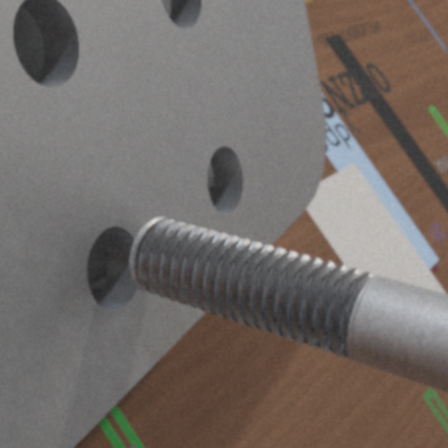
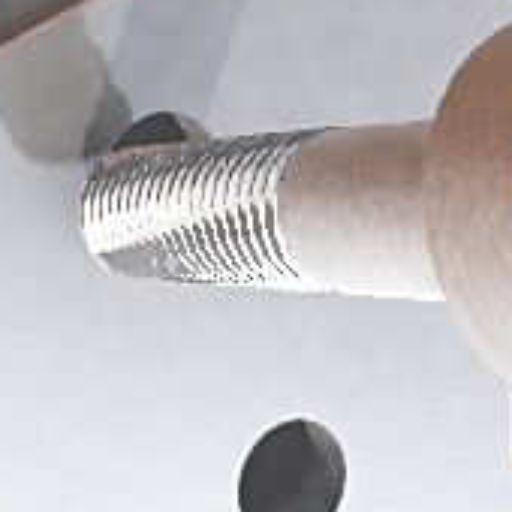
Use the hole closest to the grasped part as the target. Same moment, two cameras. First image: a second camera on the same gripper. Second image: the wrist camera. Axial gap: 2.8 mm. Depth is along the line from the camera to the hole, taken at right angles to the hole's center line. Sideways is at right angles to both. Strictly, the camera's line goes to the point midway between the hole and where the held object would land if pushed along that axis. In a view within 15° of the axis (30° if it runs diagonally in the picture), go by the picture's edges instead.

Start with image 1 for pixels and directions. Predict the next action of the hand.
Tilt the grasped part's tail end 13° up in the image, pivoting on its tip. Shift the grasped part 0.002 m down in the image and 0.004 m closer to the camera. Then push it straight in.
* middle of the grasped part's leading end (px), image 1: (152, 253)
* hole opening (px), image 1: (115, 268)
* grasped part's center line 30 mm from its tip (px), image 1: (368, 318)
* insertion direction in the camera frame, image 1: [-0.88, 0.01, 0.48]
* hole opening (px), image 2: (164, 176)
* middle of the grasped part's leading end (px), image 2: (134, 211)
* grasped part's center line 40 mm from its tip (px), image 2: (450, 208)
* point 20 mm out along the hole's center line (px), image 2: (296, 235)
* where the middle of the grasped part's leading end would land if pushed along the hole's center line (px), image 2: (118, 203)
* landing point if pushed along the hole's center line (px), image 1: (135, 252)
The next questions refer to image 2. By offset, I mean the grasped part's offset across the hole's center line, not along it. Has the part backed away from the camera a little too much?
No
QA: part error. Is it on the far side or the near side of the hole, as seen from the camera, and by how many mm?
Near side, 3 mm
